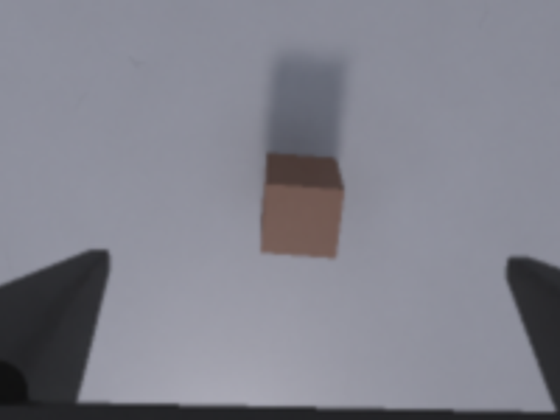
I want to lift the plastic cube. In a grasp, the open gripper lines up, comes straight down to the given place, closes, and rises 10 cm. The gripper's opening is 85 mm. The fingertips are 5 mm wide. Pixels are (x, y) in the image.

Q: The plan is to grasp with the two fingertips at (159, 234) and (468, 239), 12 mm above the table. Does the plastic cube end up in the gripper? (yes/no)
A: yes
